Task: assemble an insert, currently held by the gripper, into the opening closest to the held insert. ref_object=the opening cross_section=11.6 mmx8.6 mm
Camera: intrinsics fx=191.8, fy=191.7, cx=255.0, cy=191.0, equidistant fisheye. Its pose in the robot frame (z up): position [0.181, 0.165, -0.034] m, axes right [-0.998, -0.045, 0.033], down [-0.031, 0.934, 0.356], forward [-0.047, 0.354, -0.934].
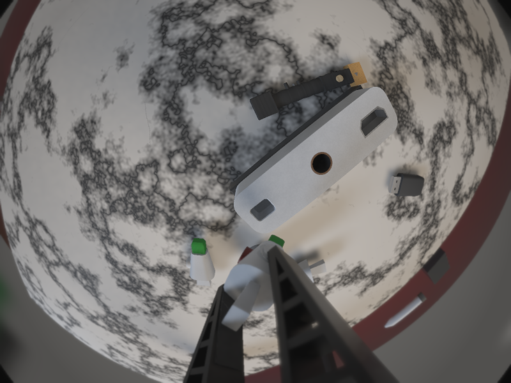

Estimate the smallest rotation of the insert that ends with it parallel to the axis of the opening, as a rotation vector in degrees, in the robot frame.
[-5, -21, 0]
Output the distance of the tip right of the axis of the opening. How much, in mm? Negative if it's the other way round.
3.2
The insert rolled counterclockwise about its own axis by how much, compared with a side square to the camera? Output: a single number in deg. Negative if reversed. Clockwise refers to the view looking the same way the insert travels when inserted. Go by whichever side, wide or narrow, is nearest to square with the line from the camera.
-3
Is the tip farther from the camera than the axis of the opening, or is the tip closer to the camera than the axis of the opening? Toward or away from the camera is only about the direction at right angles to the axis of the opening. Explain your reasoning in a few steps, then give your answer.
Tip at [275, 243], opening at [262, 210]
Gap along the axis ≈ 15.4 mm
Pushed straight in, it lands at [271, 226]
Its miss has a component of 17.9 px farther from the camera
Scale that way ≈ 1.61 px/mm
Offset = 17.9 / 1.61 = 11.1 mm
=> farther
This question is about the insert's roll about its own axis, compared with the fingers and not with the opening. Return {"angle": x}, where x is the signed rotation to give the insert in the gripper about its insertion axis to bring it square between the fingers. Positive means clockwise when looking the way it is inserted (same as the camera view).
{"angle": 21}
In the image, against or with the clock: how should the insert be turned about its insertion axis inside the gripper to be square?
with the clock
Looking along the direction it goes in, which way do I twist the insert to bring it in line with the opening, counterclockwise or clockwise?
Twist it 27° clockwise.
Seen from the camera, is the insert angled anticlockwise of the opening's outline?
Yes
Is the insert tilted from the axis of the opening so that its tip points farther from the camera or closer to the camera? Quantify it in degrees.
farther, 10°
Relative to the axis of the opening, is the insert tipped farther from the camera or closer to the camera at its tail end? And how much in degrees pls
closer, 10°
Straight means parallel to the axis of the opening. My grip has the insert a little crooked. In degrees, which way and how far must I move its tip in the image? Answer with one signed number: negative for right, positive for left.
19°
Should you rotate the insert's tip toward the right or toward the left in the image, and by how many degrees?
Toward the left, 19°
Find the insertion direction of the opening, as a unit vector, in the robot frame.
[0.00, 0.00, -1.00]
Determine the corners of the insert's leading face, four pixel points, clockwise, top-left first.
[273, 234], [283, 239], [276, 251], [267, 246]
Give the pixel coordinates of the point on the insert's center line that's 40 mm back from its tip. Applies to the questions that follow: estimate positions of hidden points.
[244, 302]
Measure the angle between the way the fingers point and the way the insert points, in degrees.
22°
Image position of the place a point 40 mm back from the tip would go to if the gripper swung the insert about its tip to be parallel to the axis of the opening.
[289, 313]
